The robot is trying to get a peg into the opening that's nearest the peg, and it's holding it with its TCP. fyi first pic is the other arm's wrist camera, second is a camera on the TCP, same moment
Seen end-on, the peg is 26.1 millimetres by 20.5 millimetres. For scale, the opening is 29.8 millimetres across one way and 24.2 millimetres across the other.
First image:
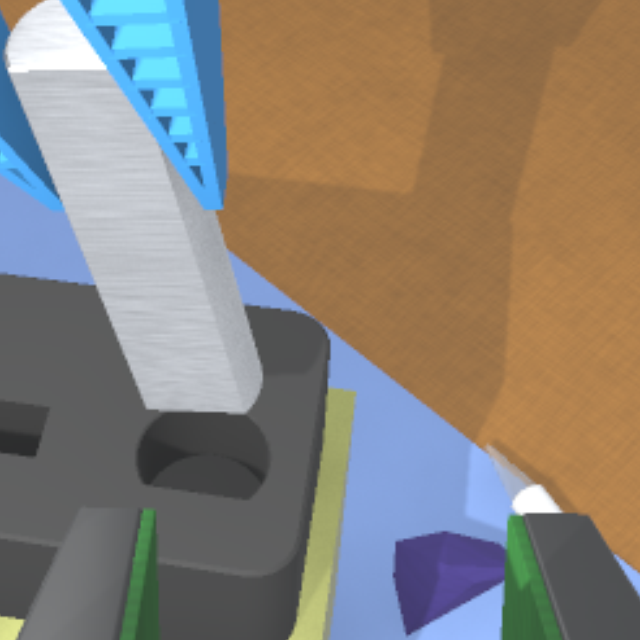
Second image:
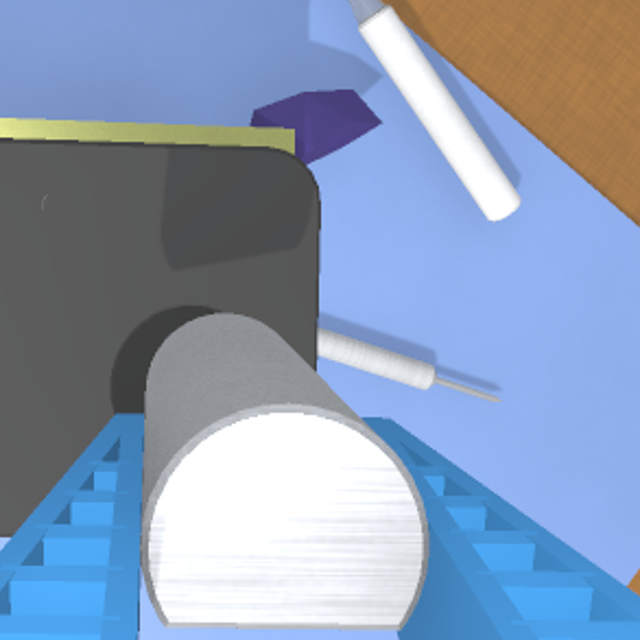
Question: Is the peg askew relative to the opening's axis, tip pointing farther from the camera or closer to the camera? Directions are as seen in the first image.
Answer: Closer

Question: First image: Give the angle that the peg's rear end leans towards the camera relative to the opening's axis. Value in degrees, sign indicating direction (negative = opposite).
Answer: -1.8

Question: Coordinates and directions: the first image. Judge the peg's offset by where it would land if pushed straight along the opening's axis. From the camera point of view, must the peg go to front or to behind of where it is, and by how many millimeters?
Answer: To front, 2 mm

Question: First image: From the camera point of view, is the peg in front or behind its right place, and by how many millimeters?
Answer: Behind, 2 mm
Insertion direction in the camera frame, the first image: [0.04, 0.63, 0.78]

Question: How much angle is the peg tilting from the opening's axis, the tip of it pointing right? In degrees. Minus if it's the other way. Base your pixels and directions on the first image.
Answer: 10.3

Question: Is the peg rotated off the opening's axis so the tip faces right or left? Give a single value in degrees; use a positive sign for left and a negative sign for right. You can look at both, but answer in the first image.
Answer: -10.3
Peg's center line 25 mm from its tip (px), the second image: [233, 414]
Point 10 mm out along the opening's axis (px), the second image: [203, 392]
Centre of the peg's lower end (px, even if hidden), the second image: [224, 390]
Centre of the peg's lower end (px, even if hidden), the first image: [202, 384]
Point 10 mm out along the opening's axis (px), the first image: [202, 431]
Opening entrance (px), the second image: [191, 385]

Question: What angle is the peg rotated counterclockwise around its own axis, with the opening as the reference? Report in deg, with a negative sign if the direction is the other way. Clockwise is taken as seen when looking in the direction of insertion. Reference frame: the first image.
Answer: 0.0
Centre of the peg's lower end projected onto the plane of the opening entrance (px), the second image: [192, 372]
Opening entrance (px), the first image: [203, 455]
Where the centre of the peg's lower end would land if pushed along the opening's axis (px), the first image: [205, 446]
